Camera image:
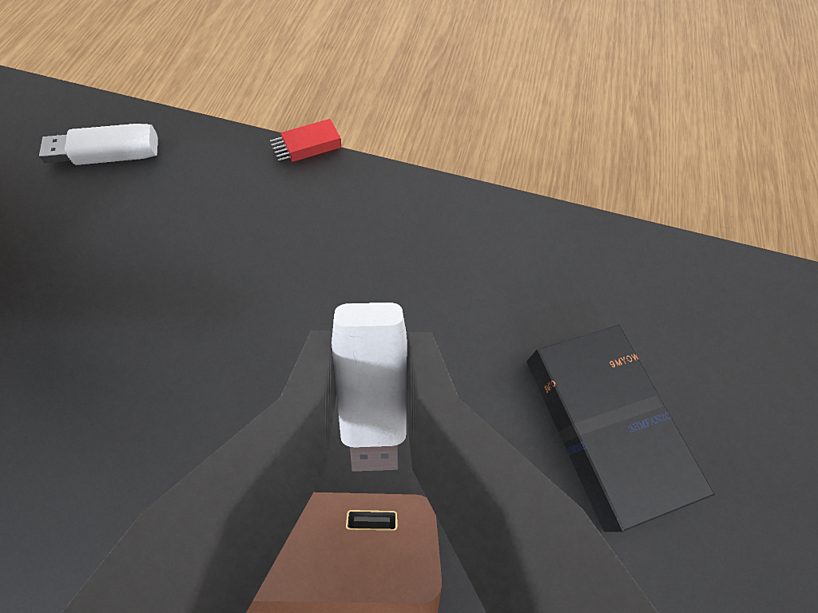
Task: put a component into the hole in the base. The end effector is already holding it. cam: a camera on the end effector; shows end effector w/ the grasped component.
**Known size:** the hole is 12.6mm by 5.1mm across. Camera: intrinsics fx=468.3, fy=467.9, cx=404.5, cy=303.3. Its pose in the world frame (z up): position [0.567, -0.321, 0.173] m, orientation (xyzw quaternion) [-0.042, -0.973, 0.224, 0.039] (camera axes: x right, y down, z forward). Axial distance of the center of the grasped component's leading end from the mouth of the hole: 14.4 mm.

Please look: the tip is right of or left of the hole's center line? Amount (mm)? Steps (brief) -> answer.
Tip at (375, 464), hole at (371, 520)
Gap along the axis ≈ 14.4 mm
Pushed straight in, it lands at (373, 501)
Its miss has a component of 1.1 px right
Scale that way ≈ 3.68 px/mm
Offset = 1.1 / 3.68 = 0.3 mm
=> Right, 0.3 mm
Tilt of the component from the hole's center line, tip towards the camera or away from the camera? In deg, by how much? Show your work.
Tip at (375, 464)
30 mm back along its center line: (371, 377)
If it were straight, that would be at (378, 370)
The difference has a component of 6.3 px towards the camera
At about 2.58 px/mm, that's 6.3 / 2.58 = 2.4 mm
Its rear end leans asin(2.4 / 30) = 5° that way, so its tip points away from the camera
=> Away, 5 deg
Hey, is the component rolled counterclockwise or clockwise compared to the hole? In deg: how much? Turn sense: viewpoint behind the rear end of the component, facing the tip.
Counterclockwise, 2 deg
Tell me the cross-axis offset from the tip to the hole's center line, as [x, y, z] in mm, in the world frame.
[0.8, 4.6, 3.4]
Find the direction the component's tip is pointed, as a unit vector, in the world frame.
[0.01, 0.52, -0.85]
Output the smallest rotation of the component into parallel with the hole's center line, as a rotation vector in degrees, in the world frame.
[4, -3, -2]
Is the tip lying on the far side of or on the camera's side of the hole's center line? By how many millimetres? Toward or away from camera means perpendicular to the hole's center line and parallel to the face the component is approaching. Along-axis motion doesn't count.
Far side, 5.8 mm
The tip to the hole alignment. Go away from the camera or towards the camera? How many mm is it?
Towards, 5.8 mm
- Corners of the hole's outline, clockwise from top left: (349, 511), (395, 512), (395, 529), (347, 528)
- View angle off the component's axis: 39 deg
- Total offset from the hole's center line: 5.8 mm
